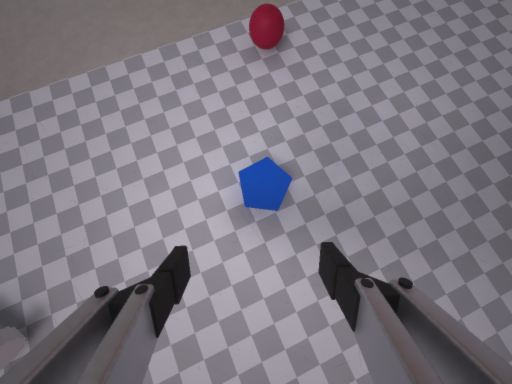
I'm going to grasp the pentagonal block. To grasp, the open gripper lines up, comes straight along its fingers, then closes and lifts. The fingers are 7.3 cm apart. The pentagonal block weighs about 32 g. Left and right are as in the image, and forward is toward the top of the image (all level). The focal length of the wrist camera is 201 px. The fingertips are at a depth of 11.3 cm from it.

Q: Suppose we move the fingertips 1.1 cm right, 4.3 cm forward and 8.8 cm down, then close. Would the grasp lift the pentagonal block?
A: Yes.

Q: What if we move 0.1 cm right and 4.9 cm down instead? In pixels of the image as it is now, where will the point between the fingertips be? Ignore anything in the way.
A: (255, 253)

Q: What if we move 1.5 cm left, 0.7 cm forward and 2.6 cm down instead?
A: (233, 246)
